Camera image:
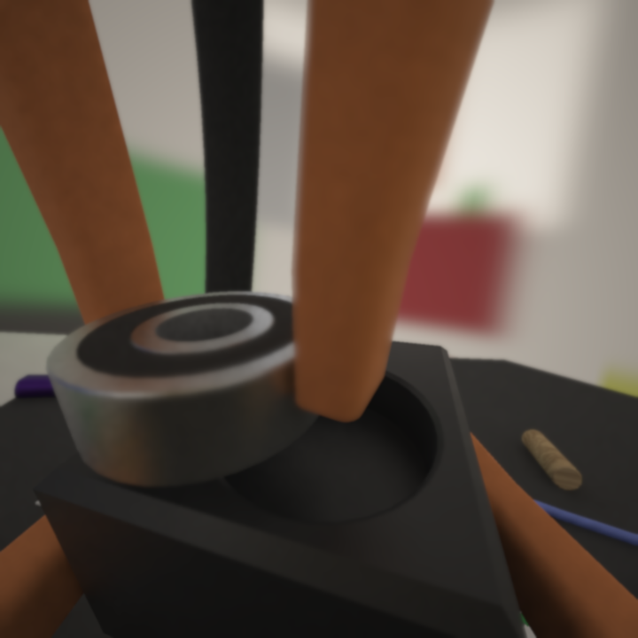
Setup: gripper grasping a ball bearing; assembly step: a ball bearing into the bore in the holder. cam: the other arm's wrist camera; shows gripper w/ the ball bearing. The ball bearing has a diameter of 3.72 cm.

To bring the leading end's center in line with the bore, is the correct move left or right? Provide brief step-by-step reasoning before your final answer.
Leading end at (216,387), bore at (324,411)
Gap along the axis ≈ 6.2 mm
Pushed straight in, it lands at (221,417)
Its miss has a component of 102.6 px left
Scale that way ≈ 5.75 px/mm
Offset = 102.6 / 5.75 = 17.8 mm
Answer: Right
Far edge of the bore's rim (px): (307,361)
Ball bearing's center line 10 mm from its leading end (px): (208,332)
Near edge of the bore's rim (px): (358,513)
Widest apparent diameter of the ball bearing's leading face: 257 px
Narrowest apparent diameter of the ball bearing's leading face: 132 px
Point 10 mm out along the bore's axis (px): (323,362)
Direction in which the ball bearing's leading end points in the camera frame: [0.01, 0.94, 0.35]
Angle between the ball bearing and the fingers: 0°
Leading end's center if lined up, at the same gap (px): (323,381)
